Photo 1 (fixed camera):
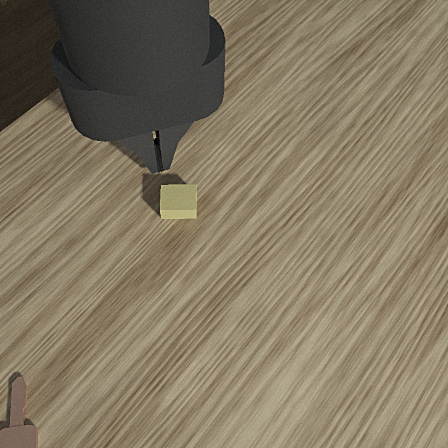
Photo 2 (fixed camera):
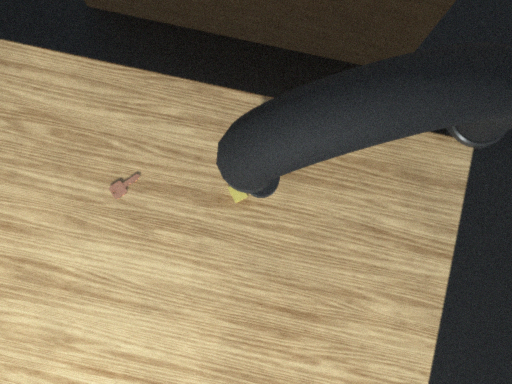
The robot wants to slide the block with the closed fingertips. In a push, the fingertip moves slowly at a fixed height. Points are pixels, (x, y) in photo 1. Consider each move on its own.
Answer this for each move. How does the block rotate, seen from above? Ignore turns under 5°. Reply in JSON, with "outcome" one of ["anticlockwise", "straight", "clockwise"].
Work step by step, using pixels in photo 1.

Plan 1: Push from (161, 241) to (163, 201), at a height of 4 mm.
Center of mass: (178, 201)
Looking along the push, its line passes 11 mm left of the center of mass.
Pushing on the left turns it clockwise.
Answer: {"outcome": "clockwise"}

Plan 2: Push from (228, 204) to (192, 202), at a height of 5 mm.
Center of mass: (178, 201)
The line of the push goes through the center of mass.
That leaves almost no lever to turn it.
Answer: {"outcome": "straight"}
